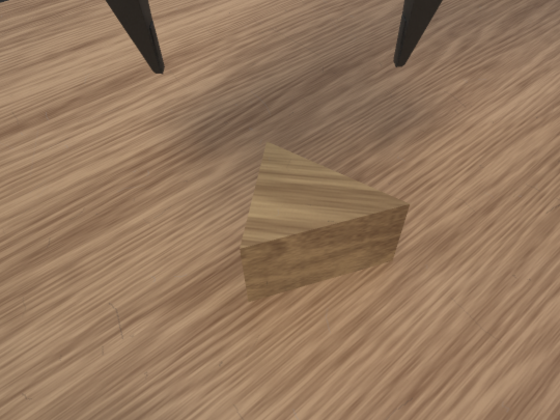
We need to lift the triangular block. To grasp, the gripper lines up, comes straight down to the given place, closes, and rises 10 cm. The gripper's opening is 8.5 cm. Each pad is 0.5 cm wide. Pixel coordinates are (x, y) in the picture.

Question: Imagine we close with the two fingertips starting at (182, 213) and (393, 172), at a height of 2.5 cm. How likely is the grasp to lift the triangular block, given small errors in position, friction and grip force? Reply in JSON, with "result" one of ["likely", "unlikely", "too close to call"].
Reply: {"result": "too close to call"}
